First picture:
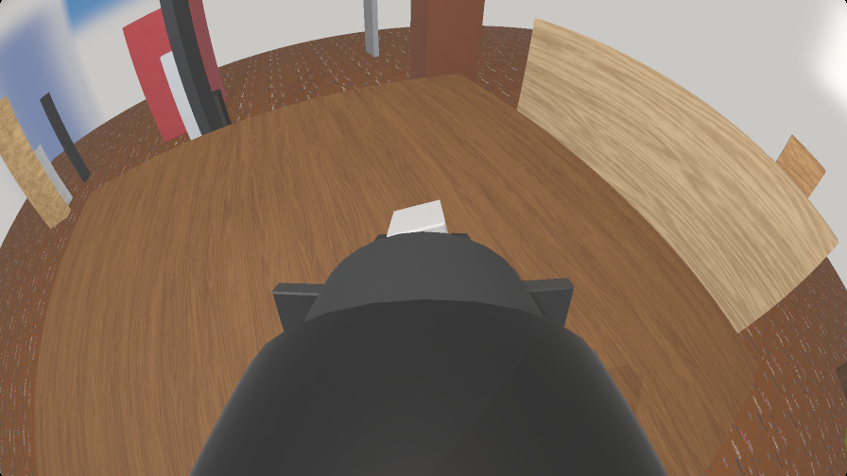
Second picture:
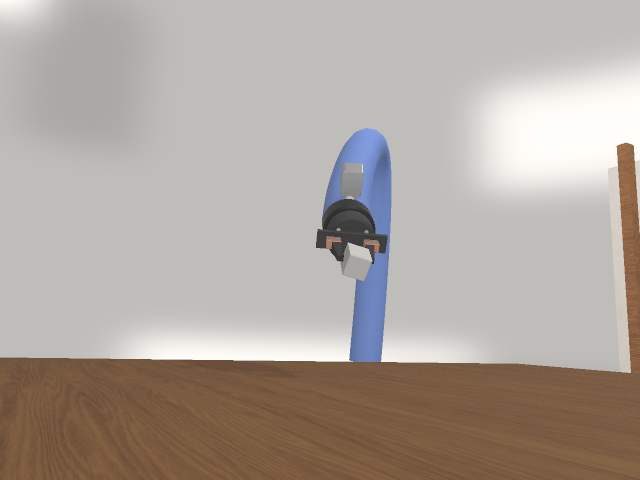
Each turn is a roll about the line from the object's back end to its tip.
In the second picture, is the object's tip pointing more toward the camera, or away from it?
Toward
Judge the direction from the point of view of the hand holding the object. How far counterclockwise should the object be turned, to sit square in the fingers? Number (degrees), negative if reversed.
-14
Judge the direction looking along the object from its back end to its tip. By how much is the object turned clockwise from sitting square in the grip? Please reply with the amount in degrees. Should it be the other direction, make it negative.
-14
